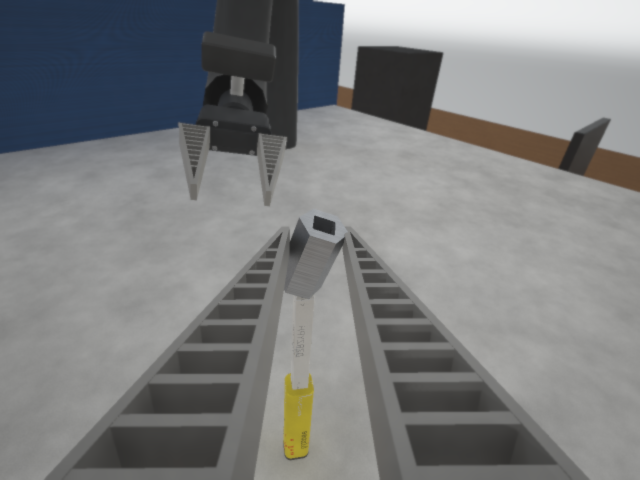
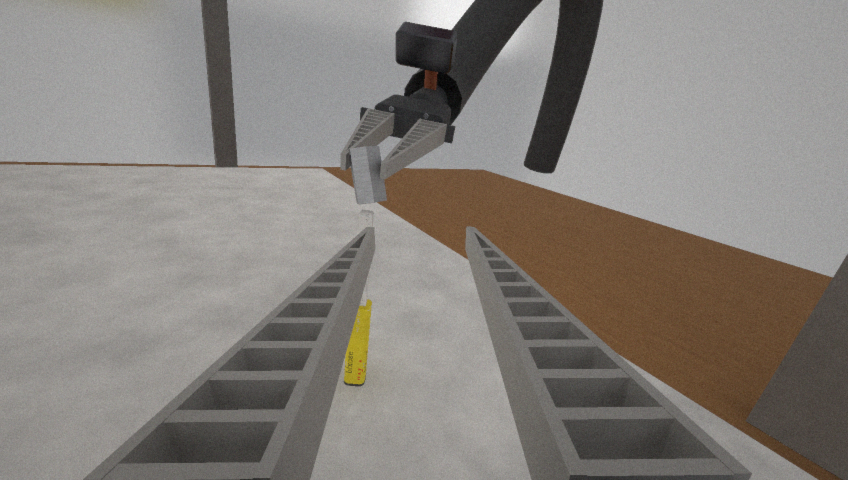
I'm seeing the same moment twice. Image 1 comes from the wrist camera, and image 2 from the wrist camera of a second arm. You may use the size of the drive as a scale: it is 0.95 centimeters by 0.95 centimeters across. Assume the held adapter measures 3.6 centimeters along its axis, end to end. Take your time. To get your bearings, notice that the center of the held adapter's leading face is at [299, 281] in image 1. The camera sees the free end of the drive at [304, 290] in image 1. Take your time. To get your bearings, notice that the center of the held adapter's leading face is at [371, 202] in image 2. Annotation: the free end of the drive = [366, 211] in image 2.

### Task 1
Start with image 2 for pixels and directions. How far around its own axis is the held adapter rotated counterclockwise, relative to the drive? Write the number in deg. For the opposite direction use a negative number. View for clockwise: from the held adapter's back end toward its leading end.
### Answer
-13

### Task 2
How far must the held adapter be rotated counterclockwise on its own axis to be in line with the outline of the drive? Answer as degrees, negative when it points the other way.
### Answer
13

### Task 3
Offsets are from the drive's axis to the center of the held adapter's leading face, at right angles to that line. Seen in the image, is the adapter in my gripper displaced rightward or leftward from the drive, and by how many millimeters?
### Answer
Rightward, 3.0 mm

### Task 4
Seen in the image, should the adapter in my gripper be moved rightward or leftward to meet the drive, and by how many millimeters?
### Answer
Leftward, 3.0 mm

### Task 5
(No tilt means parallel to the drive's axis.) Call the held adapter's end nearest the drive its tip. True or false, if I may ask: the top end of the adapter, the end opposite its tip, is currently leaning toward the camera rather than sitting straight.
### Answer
False

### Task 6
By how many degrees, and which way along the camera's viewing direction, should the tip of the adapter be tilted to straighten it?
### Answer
11° away from the camera

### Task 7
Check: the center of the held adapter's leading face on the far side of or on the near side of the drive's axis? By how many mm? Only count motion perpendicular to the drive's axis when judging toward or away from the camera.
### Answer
Far side, 0.7 mm

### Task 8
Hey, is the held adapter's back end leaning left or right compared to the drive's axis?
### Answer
Left

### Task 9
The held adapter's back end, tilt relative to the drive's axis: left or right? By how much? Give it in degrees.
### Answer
Left, 13°
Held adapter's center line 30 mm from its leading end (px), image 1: [319, 236]
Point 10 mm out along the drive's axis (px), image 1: [304, 274]
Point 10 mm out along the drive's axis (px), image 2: [367, 197]
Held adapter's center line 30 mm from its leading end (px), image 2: [364, 157]
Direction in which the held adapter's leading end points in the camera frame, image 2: [0.12, 0.97, 0.20]
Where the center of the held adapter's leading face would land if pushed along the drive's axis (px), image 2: [371, 211]
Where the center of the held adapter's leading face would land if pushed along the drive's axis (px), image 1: [298, 292]
